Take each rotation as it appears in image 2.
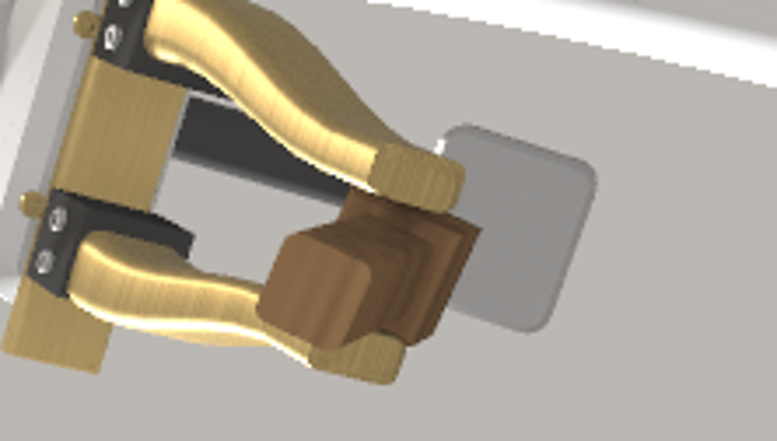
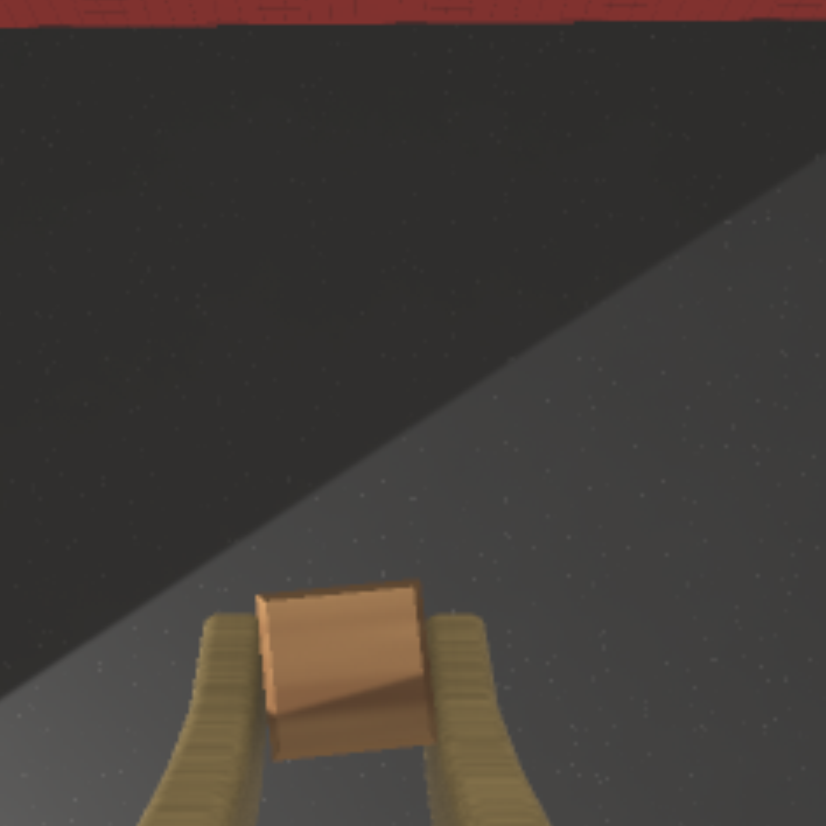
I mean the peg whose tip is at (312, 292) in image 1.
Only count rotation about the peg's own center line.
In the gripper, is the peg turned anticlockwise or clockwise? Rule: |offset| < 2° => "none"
anticlockwise
